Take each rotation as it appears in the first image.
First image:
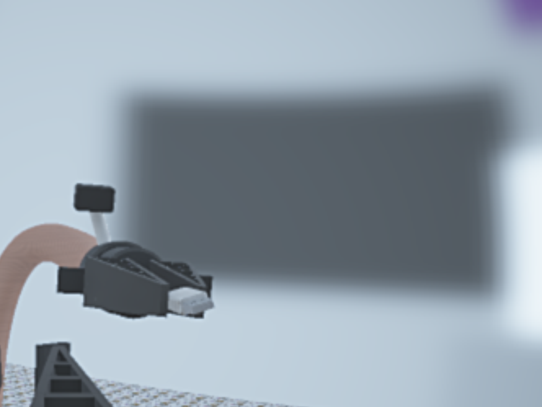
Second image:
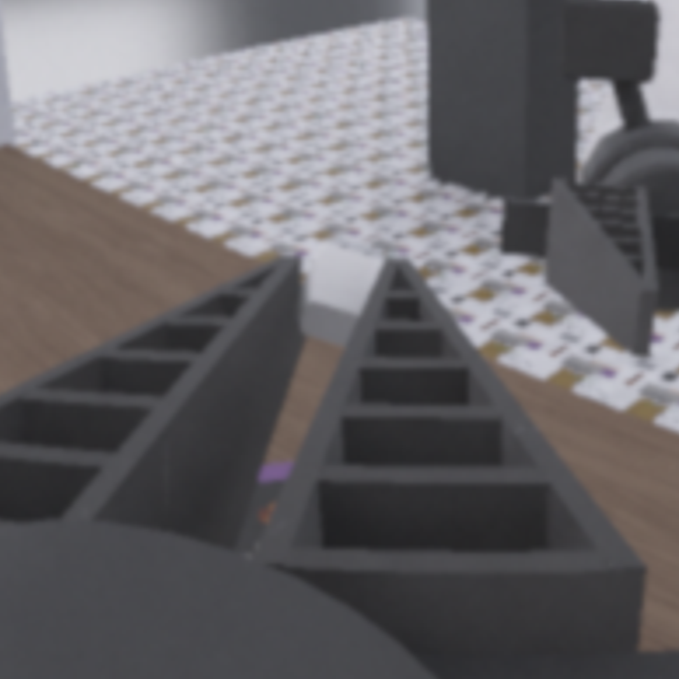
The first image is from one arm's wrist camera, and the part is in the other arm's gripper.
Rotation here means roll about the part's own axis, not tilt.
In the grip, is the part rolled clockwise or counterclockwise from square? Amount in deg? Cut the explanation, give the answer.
18.5° counterclockwise

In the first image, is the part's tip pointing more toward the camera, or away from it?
Toward
